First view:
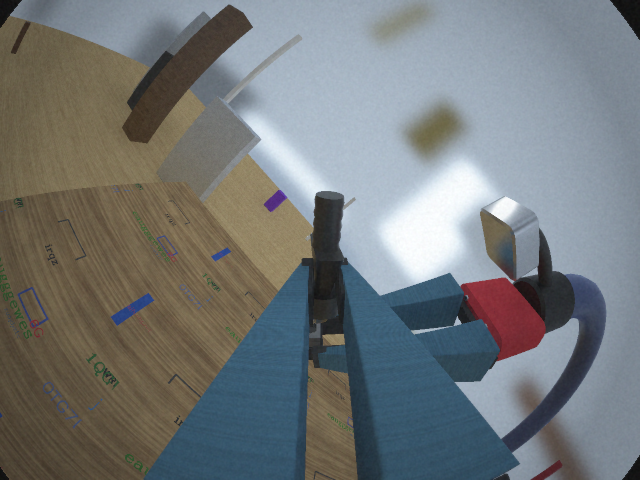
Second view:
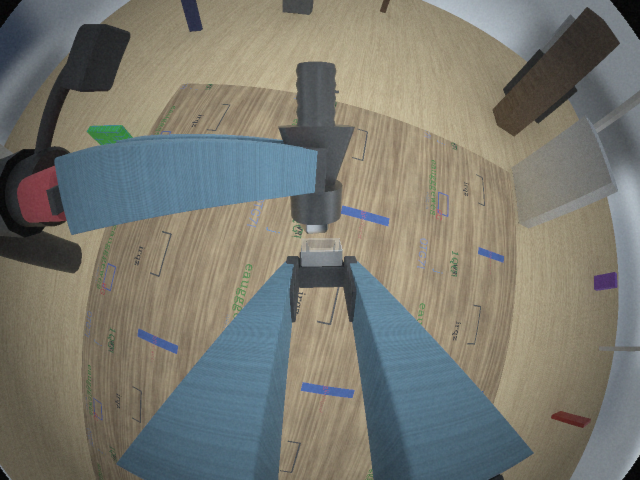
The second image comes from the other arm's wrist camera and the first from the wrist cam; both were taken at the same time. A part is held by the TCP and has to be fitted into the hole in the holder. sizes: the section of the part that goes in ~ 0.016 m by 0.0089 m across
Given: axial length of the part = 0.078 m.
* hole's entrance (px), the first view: (309, 325)
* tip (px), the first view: (319, 316)
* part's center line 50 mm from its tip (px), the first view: (325, 247)
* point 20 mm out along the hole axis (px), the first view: (308, 303)
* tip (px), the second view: (315, 229)
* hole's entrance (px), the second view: (321, 243)
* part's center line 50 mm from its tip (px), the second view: (316, 127)
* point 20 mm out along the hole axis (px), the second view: (321, 209)
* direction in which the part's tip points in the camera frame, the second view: [0.00, 0.84, 0.55]
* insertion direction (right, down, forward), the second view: [0.00, 0.88, 0.48]
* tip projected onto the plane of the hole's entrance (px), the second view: (315, 249)
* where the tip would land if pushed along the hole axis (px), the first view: (319, 328)

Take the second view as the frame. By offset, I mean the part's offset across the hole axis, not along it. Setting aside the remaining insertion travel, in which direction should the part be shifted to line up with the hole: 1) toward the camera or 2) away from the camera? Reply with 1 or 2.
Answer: 2

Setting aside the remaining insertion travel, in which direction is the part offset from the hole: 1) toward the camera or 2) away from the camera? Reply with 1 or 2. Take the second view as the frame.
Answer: 1

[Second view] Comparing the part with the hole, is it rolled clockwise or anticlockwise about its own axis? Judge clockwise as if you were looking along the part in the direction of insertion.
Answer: anticlockwise

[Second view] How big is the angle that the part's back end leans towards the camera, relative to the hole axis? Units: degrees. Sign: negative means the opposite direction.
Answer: 4.3

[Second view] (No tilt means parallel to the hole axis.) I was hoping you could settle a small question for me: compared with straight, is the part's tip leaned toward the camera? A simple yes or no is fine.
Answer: No

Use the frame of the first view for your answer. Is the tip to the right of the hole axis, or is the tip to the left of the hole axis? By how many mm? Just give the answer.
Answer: right, 6.8 mm

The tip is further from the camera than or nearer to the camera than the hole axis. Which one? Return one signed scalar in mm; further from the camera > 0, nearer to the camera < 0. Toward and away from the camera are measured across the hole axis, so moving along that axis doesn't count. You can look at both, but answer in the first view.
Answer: -3.5
